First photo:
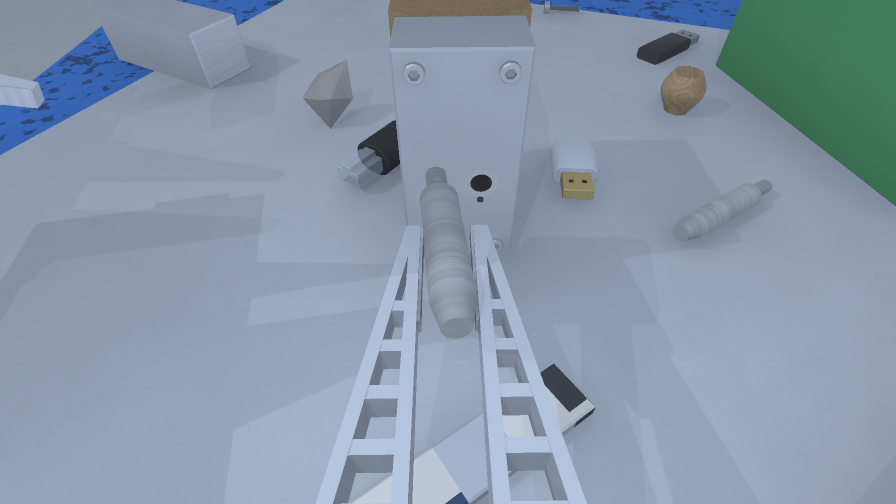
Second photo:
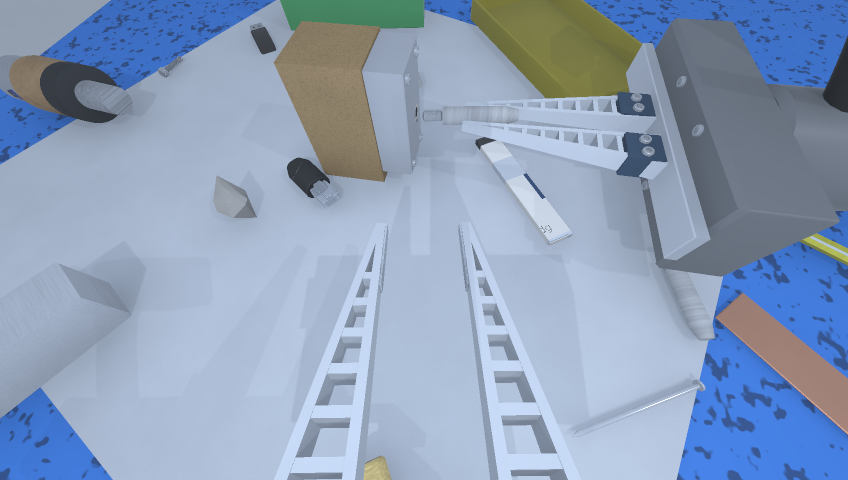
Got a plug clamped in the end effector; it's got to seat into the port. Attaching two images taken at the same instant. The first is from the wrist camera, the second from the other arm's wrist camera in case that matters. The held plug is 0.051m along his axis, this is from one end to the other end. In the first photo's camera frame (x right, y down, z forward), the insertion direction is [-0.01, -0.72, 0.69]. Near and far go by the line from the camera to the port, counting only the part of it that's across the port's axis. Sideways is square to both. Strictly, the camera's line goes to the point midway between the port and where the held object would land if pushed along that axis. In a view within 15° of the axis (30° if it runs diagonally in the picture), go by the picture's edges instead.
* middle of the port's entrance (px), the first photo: (481, 183)
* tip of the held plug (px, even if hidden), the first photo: (435, 173)
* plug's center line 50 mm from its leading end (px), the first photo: (456, 322)
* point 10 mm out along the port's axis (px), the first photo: (483, 206)
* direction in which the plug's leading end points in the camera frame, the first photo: [-0.10, -0.68, 0.73]
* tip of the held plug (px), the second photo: (423, 116)
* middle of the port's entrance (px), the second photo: (416, 112)
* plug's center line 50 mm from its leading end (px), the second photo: (515, 115)
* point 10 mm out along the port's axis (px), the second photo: (432, 113)
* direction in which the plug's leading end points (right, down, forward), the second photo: [-0.99, -0.04, 0.12]
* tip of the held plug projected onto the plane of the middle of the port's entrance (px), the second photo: (411, 114)
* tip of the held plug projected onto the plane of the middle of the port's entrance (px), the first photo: (435, 158)

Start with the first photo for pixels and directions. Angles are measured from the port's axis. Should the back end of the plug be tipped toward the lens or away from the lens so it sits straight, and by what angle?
Away from the lens, 3.2°

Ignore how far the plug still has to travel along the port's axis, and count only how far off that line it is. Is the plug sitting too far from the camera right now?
No

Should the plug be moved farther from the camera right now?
Yes

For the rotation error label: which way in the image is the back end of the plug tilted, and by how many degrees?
Right, 5.1°

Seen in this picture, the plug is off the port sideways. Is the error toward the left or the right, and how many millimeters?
Toward the left, 12.4 mm

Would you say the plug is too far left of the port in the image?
Yes
